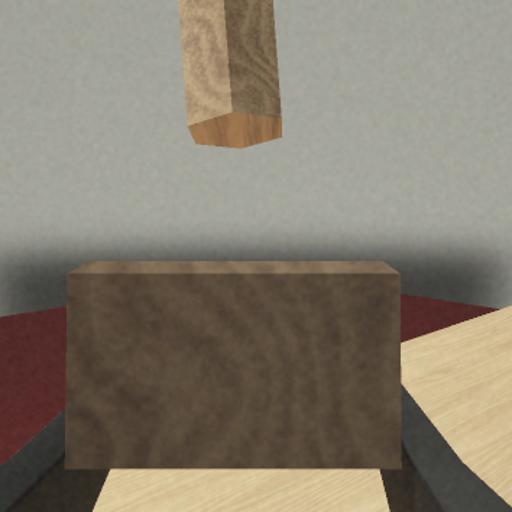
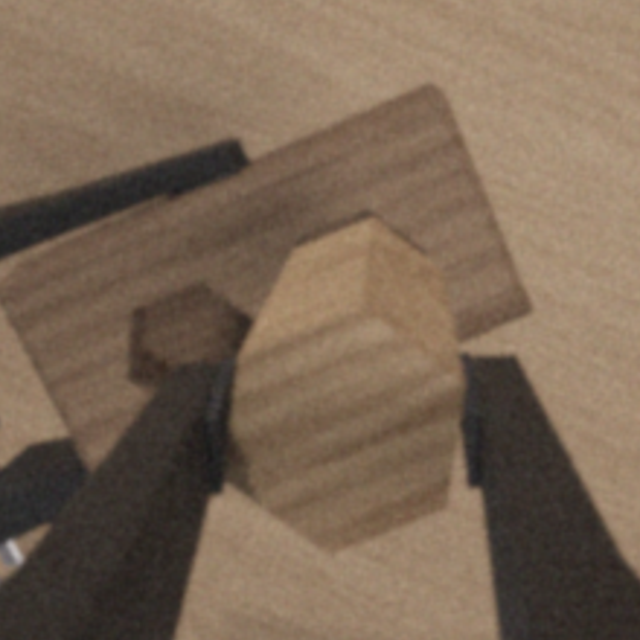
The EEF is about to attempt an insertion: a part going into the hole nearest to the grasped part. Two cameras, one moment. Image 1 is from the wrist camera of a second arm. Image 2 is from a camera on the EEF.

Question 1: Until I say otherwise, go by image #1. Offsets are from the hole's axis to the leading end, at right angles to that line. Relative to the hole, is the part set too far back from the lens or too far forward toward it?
Too far back from the lens, 2 mm.

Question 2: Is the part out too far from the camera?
Yes

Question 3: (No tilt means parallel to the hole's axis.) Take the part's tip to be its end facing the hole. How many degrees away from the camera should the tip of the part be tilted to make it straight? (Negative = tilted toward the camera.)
-3°

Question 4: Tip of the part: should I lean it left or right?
Left.

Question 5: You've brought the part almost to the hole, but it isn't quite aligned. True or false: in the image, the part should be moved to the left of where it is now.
False
